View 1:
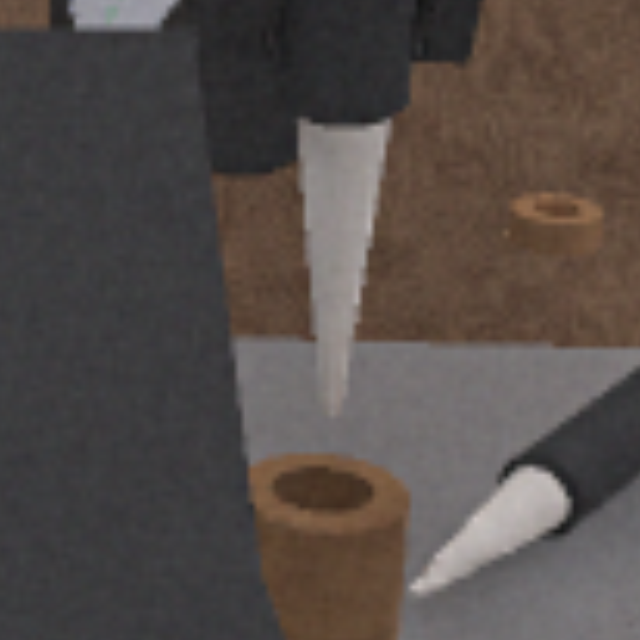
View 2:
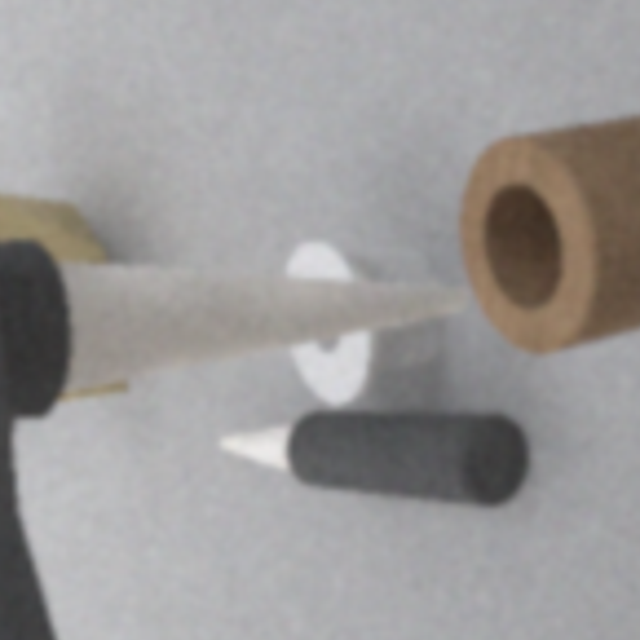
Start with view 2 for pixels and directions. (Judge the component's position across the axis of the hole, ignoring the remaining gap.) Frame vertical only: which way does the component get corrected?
Toward the top

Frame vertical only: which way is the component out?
Toward the bottom

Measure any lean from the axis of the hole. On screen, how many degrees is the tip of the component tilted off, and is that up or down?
7°, down
